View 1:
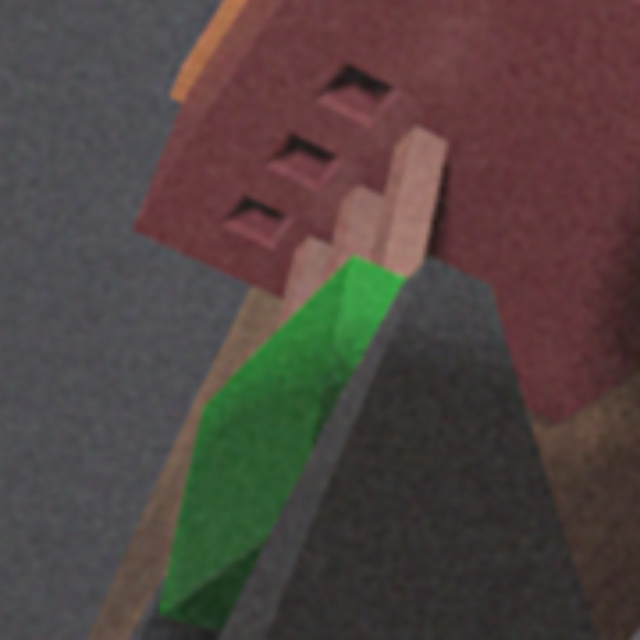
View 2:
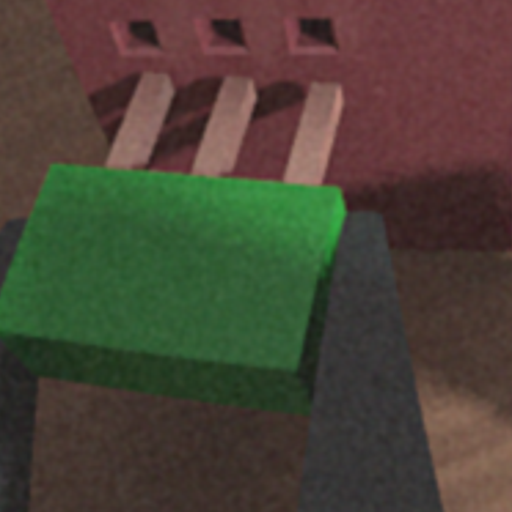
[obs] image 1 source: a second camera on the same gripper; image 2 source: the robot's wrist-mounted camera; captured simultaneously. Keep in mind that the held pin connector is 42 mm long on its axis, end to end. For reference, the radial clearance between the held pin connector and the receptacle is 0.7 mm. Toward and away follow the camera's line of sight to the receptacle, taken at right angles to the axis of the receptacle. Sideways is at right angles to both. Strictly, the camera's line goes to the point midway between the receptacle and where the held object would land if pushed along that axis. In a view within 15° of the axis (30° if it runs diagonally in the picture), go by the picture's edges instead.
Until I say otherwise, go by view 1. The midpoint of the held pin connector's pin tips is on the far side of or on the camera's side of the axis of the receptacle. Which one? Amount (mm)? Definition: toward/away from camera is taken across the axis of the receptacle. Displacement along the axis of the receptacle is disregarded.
0.4 mm to the far side
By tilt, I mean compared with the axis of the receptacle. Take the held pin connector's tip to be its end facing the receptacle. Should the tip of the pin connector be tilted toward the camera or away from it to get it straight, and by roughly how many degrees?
Away from the camera, 5°
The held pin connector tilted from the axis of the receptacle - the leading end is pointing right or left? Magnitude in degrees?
1° left
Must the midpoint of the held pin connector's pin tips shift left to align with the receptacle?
yes
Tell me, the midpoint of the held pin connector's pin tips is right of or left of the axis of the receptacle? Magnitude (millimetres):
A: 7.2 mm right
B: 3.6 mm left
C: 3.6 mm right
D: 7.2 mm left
A
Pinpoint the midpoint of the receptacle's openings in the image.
(303, 162)
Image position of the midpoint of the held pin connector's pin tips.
(365, 200)
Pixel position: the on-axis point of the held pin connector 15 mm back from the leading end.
(336, 326)
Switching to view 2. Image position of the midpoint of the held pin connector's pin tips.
(240, 86)
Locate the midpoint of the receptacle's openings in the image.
(221, 36)
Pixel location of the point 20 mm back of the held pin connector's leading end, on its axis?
(198, 212)
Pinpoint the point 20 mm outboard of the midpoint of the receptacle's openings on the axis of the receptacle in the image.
(185, 157)
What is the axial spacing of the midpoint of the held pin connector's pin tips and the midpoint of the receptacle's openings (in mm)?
2.3
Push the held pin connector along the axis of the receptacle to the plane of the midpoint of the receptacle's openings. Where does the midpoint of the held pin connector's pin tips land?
(244, 74)
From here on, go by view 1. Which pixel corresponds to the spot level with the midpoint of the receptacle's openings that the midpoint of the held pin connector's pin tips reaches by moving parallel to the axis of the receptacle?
(369, 183)
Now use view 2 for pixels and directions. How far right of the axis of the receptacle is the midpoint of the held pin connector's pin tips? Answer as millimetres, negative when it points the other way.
4.3
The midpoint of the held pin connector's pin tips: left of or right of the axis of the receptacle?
right
